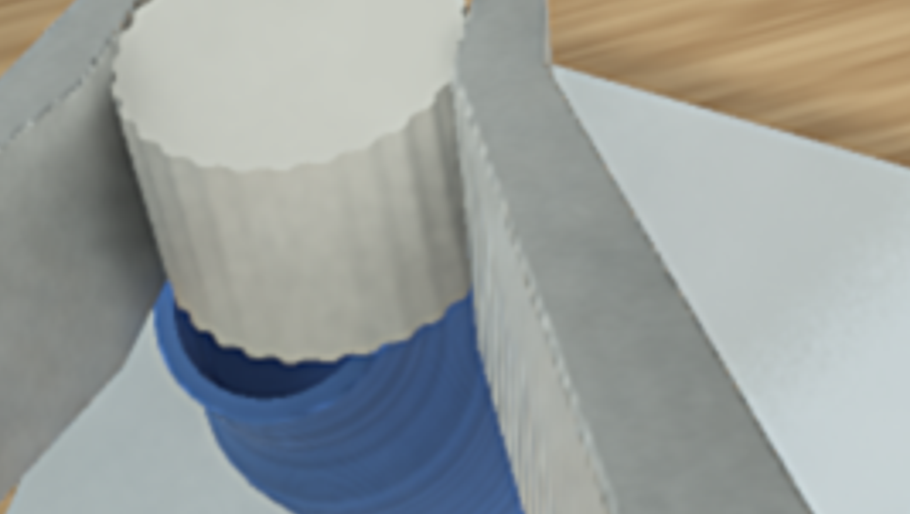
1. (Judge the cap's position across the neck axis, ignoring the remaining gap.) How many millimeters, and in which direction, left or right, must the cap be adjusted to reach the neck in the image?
6.8 mm, left
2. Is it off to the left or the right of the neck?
right
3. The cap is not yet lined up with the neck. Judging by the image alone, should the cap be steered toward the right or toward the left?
Toward the left
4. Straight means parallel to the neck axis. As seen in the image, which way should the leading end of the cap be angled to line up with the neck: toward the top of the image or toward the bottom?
top
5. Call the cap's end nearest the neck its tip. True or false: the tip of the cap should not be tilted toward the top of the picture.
False
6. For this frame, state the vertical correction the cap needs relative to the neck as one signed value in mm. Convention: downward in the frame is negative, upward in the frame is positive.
-1.9 mm
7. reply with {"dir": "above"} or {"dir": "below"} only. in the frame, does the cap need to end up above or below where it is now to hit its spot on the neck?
{"dir": "below"}
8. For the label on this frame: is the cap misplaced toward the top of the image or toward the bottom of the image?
Top
